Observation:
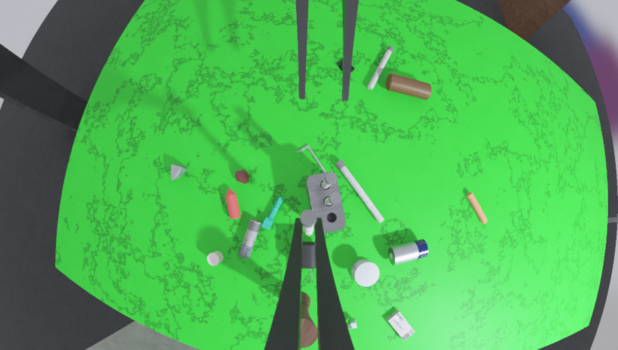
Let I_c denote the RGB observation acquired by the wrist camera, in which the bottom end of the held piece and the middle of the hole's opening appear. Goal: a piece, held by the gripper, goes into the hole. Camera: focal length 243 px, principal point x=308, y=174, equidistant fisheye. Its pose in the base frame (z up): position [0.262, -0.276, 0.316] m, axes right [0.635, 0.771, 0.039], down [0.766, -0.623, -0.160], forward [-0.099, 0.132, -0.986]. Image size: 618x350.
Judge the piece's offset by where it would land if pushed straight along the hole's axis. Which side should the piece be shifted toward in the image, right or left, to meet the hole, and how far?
Right, 27 mm

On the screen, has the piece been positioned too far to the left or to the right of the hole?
It has been positioned too far to the left.

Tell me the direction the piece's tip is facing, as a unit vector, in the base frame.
[0.15, -0.08, -0.99]

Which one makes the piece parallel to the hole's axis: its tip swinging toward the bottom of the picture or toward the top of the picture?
Up

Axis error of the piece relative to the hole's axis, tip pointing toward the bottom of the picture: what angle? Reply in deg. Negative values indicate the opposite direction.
10

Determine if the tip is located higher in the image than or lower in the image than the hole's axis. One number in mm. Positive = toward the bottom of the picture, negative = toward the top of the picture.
14

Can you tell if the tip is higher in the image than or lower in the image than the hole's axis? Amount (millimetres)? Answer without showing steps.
14 mm lower
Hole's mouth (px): x=331, y=217
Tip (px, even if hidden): x=308, y=231
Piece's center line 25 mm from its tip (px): x=308, y=229
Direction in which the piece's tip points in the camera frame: [0.00, 0.32, 0.95]
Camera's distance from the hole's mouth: 27.4 cm
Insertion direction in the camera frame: [-0.04, 0.16, 0.99]
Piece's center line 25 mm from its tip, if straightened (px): x=309, y=233
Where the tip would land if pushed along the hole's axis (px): x=307, y=230
